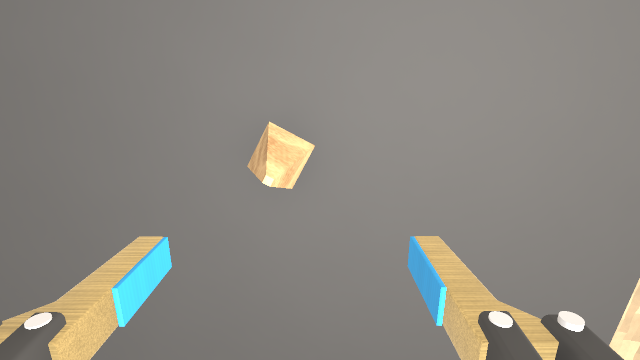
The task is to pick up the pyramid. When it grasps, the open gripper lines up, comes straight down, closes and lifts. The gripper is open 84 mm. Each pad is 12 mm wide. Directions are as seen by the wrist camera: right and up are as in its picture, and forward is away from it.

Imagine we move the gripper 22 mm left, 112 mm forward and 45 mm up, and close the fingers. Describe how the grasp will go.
It slips out as the fingers close.
